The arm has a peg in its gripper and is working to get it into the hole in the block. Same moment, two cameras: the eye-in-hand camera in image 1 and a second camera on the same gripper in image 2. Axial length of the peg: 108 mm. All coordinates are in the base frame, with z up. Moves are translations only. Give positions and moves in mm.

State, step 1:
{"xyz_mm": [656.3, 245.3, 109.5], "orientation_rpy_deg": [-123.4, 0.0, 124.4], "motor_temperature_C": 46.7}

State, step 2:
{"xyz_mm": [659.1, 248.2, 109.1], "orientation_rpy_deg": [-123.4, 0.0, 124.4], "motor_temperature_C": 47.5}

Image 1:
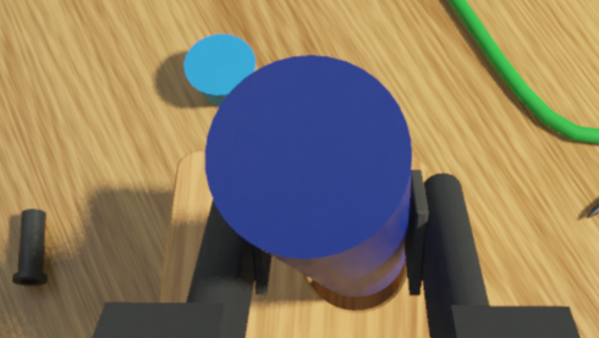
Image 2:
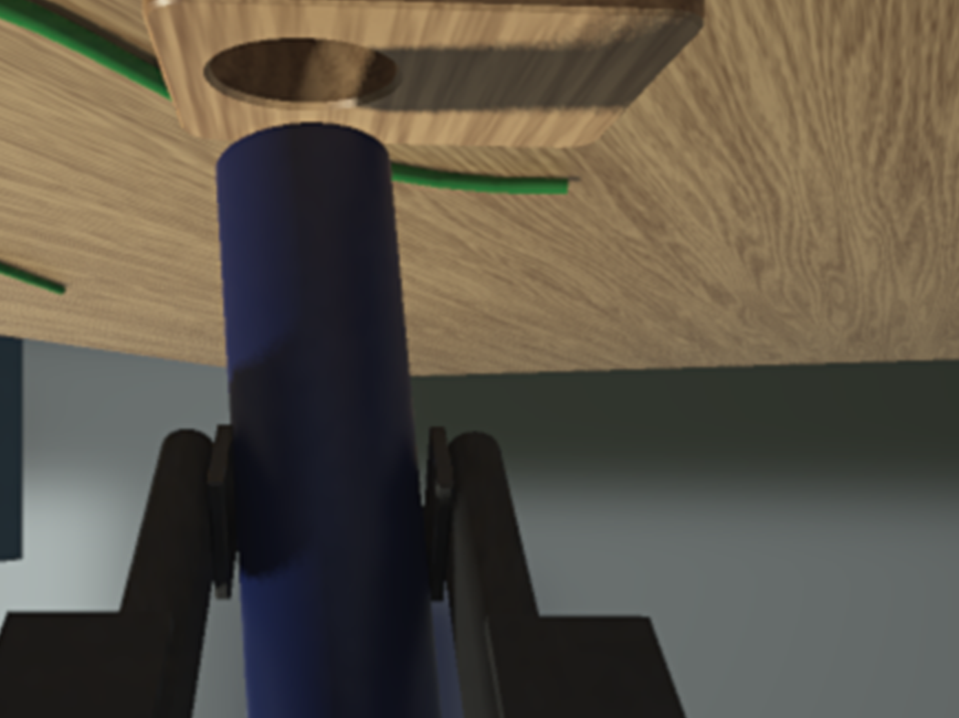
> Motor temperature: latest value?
47.5 C
